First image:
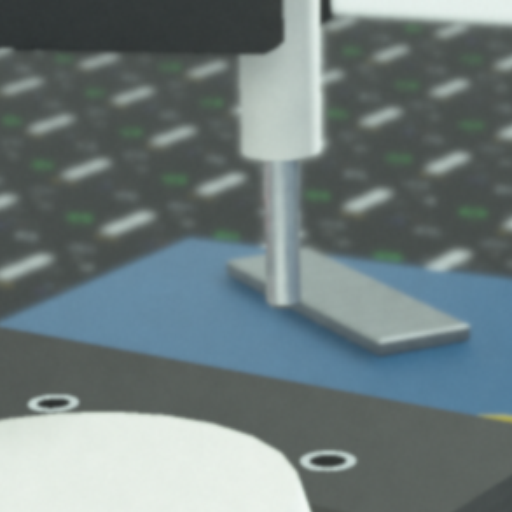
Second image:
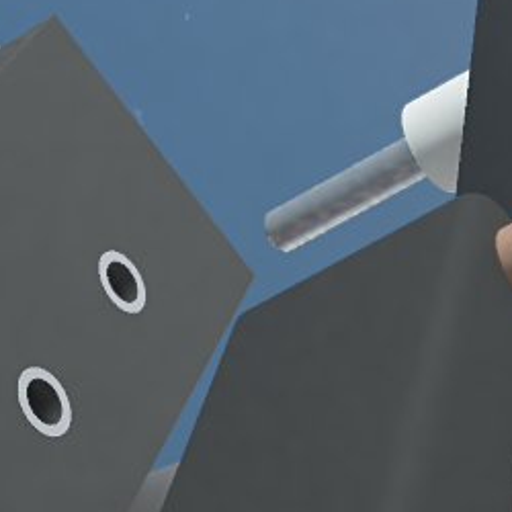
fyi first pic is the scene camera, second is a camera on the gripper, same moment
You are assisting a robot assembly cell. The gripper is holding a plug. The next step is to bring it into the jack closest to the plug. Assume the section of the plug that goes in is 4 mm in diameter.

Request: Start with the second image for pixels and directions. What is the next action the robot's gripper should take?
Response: Shift the plug 3 mm up in the image and 4 mm away from the camera. Then guide it straight in.

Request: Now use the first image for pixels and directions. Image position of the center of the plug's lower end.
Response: (284, 304)

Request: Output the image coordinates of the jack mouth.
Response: (327, 461)

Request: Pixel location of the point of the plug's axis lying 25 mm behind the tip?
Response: (279, 89)

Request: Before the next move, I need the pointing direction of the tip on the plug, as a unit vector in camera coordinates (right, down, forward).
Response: [0.06, 0.93, 0.35]

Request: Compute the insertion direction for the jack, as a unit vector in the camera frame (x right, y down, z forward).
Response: [0.06, 0.93, 0.35]

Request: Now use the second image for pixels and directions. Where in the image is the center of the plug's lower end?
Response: (273, 234)

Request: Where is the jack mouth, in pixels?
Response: (122, 282)

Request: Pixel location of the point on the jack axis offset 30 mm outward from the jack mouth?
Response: (370, 144)

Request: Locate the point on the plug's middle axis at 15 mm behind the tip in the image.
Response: (405, 162)

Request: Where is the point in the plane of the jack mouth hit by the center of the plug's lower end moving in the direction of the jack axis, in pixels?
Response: (117, 320)

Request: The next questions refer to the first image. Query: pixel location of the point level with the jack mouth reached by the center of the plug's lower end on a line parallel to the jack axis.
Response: (287, 458)

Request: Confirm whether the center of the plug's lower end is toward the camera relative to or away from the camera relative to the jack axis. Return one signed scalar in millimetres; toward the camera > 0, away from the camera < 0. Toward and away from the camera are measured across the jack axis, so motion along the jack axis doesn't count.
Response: -1
